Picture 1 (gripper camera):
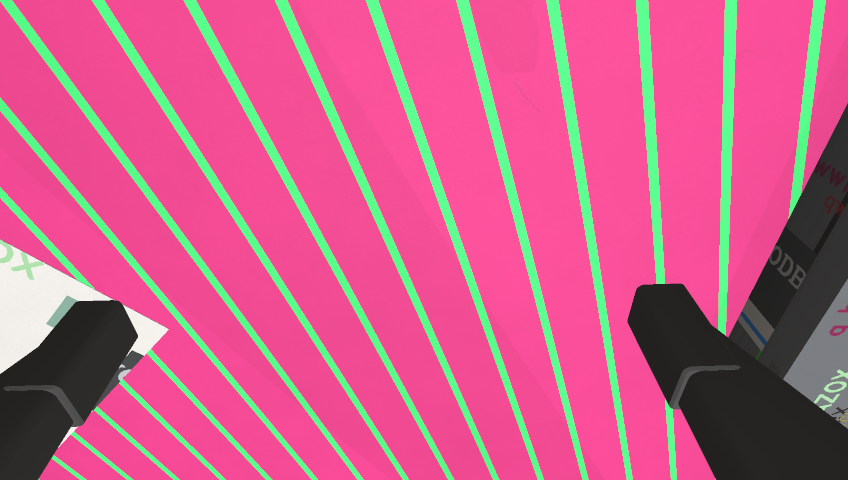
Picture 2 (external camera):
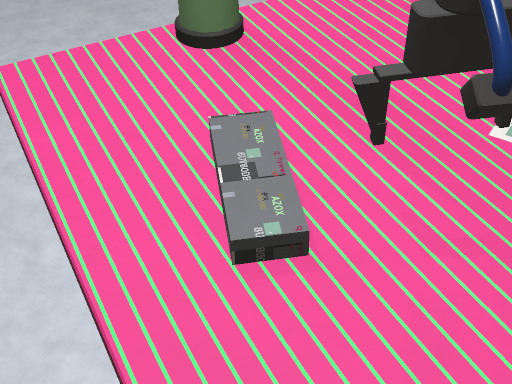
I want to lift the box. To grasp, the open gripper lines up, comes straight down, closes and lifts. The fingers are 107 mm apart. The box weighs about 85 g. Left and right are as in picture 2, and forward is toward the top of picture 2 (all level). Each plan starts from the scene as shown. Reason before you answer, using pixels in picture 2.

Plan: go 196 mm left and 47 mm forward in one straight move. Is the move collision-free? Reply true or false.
Path of the gripper's tip: (440, 132) to (221, 107)
Height above the table: 60 mm to 60 mm
Nothing is in the way.
Answer: true

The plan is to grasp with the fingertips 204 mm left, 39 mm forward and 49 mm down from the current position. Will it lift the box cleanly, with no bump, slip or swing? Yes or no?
Open fingertips: (161, 160) and (268, 146)
Their height above the table: 12 mm
Way in: a finger hits the box at (271, 135).
Answer: No
